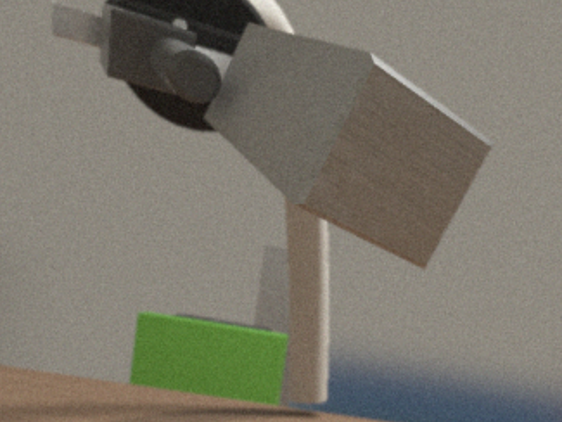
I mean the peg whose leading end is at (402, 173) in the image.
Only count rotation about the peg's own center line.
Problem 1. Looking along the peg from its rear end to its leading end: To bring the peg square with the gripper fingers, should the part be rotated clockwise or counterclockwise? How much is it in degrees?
Clockwise, 17 deg

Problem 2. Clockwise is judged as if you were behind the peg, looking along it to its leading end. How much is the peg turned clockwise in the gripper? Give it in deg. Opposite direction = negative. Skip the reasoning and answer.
-17
